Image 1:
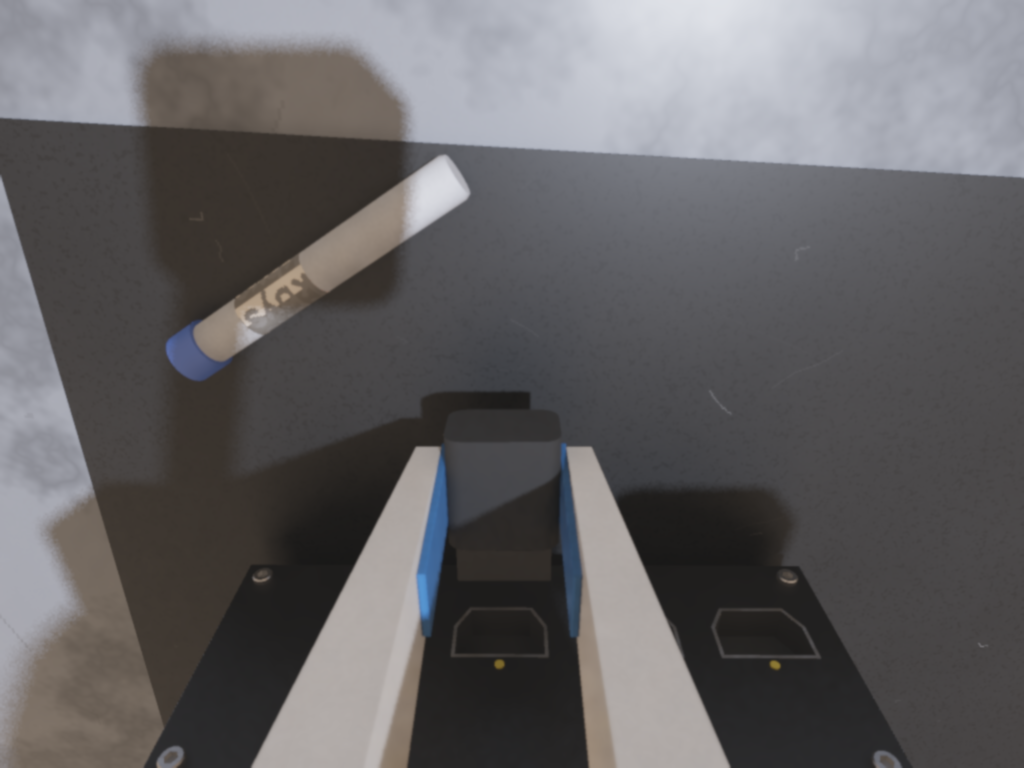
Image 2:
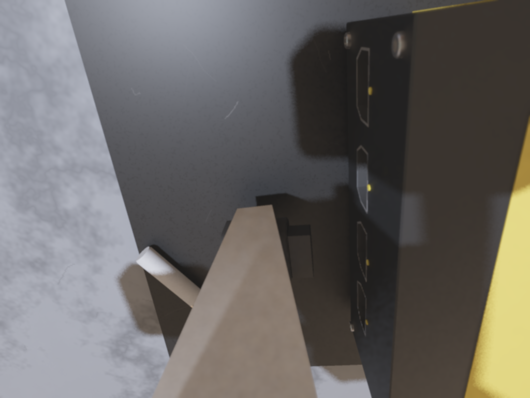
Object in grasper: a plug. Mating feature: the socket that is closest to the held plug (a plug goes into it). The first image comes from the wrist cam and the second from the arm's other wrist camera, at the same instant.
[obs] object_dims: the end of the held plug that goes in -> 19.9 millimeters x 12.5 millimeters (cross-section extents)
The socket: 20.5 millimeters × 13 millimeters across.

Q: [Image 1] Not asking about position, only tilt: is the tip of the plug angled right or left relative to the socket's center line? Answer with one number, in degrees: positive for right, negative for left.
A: 0
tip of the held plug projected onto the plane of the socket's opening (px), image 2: (360, 242)
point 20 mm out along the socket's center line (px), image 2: (310, 252)
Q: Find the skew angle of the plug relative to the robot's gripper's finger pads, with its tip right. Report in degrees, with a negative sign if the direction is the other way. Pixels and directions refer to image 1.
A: 0
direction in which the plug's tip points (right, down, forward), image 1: [0.01, 0.93, 0.37]
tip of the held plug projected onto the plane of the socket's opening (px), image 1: (505, 625)
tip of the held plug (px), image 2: (311, 247)
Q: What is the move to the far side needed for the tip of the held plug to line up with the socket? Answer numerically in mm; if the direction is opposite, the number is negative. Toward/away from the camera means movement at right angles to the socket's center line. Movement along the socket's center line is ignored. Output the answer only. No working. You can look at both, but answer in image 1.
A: -1.7
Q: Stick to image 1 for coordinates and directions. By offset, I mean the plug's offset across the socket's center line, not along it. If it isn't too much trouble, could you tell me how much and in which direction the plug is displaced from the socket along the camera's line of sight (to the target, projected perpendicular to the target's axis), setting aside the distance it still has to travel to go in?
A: 1.7 mm away from the camera
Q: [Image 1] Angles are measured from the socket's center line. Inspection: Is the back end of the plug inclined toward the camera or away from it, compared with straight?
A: The back end is inclined 5° away from the camera.
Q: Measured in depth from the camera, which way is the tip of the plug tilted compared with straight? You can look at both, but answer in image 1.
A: Toward the camera
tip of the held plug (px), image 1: (504, 563)
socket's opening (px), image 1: (500, 631)
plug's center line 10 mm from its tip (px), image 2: (286, 248)
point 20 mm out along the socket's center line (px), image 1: (499, 566)
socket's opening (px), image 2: (361, 247)
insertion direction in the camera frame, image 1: [0.01, 0.89, 0.45]
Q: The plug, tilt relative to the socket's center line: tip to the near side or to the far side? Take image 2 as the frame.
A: near side
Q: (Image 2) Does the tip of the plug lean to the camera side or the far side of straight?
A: It leans to the camera side, by 4°.
